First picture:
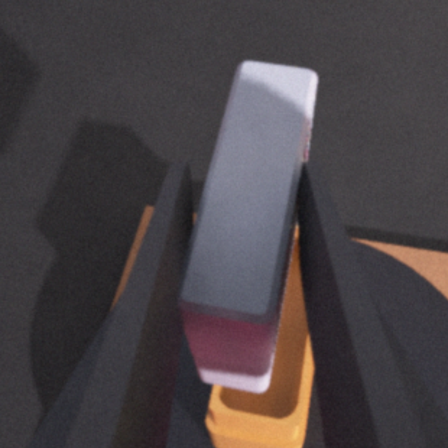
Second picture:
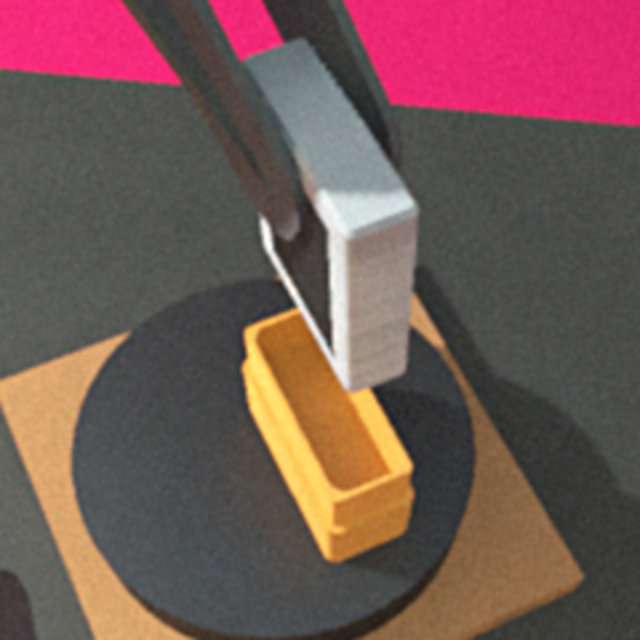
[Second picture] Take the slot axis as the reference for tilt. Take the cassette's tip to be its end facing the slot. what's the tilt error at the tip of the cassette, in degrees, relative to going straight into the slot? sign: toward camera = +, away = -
+3°
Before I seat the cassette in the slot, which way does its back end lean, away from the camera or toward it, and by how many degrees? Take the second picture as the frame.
Away from the camera, by 3 degrees.
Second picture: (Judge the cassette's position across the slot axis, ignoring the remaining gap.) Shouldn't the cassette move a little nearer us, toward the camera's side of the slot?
Yes
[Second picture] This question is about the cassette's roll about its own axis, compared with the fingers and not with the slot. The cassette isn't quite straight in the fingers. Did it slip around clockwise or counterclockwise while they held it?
It slipped around clockwise, 11 degrees.
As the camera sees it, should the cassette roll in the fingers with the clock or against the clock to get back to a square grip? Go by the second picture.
against the clock
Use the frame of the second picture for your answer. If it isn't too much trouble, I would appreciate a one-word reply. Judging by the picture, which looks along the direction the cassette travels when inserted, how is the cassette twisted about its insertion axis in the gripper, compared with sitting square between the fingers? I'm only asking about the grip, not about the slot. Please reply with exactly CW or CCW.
CW
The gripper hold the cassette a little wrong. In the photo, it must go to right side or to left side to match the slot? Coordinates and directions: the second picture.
Left side
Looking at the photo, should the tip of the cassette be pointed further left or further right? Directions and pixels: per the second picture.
It should be pointed further left.
